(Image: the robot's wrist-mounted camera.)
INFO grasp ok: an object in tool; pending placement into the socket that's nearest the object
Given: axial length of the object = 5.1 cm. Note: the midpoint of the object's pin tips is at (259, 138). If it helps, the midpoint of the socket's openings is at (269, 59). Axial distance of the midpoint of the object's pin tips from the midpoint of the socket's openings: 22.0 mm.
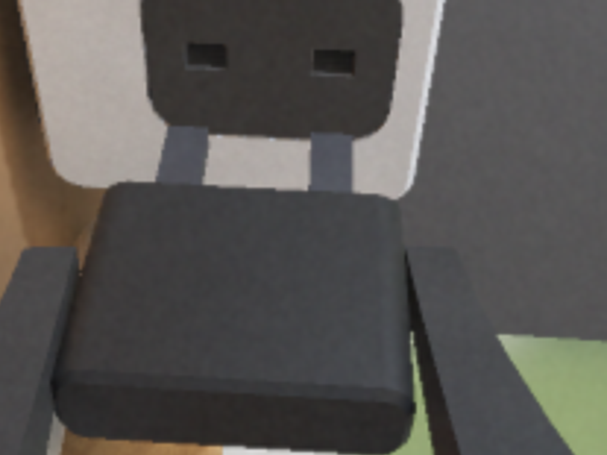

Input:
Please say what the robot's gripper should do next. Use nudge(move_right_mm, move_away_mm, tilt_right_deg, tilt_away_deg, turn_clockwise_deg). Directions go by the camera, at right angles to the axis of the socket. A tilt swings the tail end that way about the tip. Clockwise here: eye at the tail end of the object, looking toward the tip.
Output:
nudge(0.0, 0.2, -1, 0, 0)
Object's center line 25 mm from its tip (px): (247, 254)
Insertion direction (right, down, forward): [0.08, -0.68, 0.73]
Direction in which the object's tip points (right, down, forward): [0.07, -0.68, 0.73]
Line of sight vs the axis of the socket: 34°
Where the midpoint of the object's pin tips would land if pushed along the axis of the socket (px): (269, 58)
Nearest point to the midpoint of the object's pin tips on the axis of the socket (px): (259, 139)
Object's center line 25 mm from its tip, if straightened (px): (245, 254)
